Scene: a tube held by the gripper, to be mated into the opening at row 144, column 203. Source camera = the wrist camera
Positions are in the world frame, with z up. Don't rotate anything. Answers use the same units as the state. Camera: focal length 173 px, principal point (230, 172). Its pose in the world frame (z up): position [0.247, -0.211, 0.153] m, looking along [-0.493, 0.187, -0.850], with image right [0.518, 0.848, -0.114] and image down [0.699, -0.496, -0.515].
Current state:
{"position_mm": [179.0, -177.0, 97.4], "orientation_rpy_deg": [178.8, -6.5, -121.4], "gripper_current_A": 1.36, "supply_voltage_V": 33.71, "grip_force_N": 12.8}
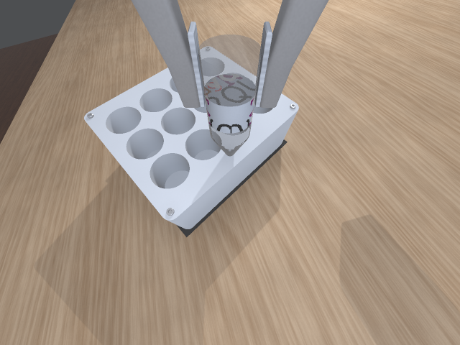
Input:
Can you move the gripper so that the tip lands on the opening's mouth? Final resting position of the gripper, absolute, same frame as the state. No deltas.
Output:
[162.2, -189.6, 100.3]
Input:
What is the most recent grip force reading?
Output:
12.8 N
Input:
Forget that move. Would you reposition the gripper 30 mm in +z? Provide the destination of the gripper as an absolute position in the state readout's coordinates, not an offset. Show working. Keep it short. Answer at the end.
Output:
Now at [179.0, -177.0, 97.4]
Move by [0.0, 0.0, 30.0]
x: 179.0 + 0.0 = 179.0
y: -177.0 + 0.0 = -177.0
z: 97.4 + 30.0 = 127.4
Answer: [179.0, -177.0, 127.4]
